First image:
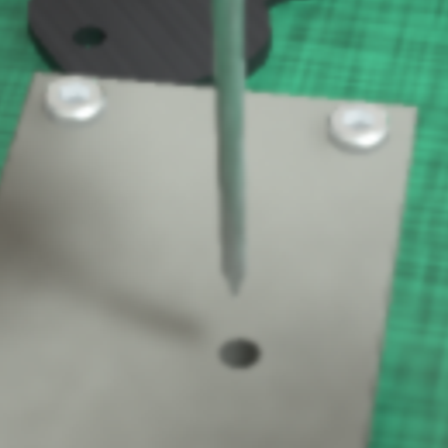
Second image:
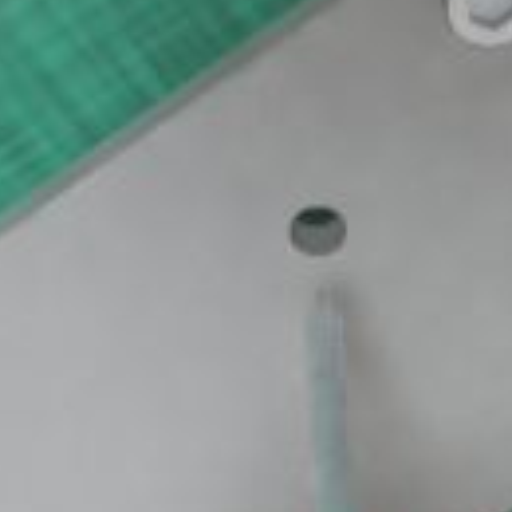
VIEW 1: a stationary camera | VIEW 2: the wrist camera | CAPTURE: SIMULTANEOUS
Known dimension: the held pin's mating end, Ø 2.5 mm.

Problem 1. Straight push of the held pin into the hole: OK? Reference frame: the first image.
Yes. It's lined up and straight, so push it straight in.
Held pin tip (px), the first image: [234, 297]
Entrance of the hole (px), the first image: [239, 353]
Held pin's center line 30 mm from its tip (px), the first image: [228, 35]
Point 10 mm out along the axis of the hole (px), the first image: [237, 276]
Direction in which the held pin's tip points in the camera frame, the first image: [-0.03, 0.68, 0.73]
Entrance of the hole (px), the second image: [317, 231]
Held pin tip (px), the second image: [321, 291]
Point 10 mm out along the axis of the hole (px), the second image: [322, 309]
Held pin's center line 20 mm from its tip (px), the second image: [331, 468]
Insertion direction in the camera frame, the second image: [0.02, -0.47, 0.88]
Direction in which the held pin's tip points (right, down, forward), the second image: [0.02, -0.47, 0.88]
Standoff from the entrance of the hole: 7 mm
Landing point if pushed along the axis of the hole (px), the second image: [317, 237]
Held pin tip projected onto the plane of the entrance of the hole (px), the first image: [236, 350]
